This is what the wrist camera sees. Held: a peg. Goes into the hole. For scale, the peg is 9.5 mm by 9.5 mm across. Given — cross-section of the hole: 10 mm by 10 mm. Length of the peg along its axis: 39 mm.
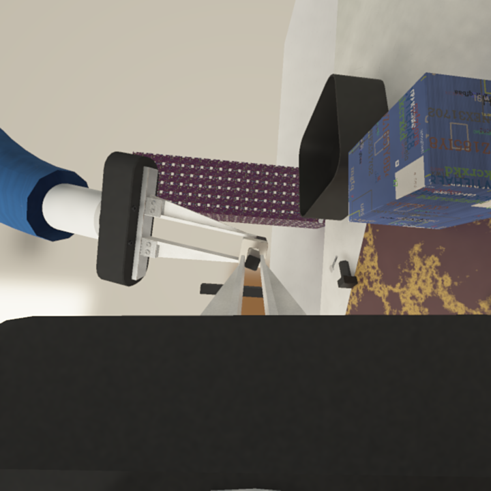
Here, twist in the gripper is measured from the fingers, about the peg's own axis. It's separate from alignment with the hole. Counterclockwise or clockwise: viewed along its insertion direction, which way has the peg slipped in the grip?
It has slipped clockwise in the grip.

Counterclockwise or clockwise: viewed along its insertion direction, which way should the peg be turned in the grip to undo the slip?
It should be turned counterclockwise in the grip.

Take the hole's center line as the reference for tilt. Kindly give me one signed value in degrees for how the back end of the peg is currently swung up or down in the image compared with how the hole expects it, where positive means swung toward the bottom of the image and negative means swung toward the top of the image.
-4.6°

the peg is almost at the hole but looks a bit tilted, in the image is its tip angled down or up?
its tip is angled down.

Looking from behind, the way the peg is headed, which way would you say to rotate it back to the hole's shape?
Counterclockwise.

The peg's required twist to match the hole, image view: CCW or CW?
CCW

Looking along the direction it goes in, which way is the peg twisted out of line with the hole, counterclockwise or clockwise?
It's twisted 9.6° clockwise out of line.
